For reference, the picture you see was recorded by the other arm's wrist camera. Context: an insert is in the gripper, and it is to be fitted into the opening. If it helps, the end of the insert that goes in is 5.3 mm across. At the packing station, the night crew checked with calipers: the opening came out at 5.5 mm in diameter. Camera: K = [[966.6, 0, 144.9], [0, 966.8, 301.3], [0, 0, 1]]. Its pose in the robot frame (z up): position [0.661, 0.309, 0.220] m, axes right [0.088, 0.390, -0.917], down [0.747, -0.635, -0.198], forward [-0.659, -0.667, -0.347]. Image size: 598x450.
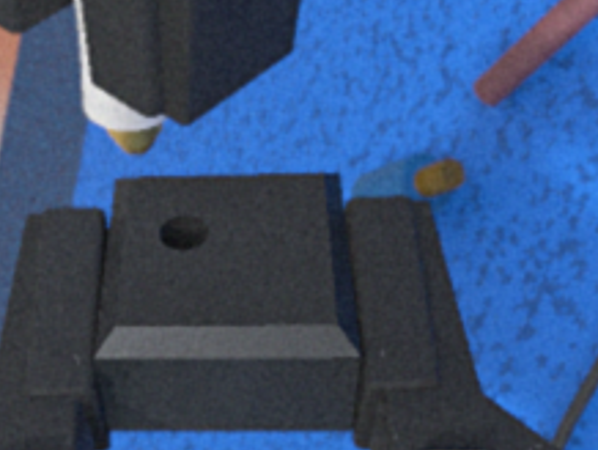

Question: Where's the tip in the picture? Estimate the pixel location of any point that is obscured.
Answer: (137, 145)
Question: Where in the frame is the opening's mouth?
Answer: (183, 232)
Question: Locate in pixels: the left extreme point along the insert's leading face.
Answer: (122, 147)
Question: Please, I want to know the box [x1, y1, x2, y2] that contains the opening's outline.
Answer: [158, 215, 208, 250]
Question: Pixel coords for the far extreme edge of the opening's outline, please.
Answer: (181, 215)
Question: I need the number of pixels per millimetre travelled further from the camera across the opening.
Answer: 6.4
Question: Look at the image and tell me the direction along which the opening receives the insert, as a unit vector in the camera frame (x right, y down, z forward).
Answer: [0.08, 0.65, 0.75]
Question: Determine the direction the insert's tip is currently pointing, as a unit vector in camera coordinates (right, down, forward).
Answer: [0.08, 0.65, 0.76]
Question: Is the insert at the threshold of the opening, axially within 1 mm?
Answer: no
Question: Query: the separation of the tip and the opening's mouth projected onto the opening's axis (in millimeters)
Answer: 16.7 mm
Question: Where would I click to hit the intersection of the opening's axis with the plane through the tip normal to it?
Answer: (174, 112)
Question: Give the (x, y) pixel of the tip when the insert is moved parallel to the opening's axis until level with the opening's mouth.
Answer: (151, 265)
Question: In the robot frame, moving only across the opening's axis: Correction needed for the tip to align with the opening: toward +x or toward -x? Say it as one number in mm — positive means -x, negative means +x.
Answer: 4.3
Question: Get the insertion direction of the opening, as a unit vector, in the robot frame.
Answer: [0.00, -0.88, -0.47]
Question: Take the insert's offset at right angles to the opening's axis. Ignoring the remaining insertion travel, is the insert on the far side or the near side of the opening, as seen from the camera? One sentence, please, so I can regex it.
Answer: It is on the near side.
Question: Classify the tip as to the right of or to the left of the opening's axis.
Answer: left
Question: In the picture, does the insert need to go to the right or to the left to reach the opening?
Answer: It needs to go to the right.
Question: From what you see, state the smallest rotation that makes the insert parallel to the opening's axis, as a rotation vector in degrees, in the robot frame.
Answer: [0, 0, 0]
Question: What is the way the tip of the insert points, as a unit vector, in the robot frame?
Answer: [0.00, -0.89, -0.46]
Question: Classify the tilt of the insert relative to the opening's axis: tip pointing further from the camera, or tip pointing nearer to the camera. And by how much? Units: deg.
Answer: further, 0.3°
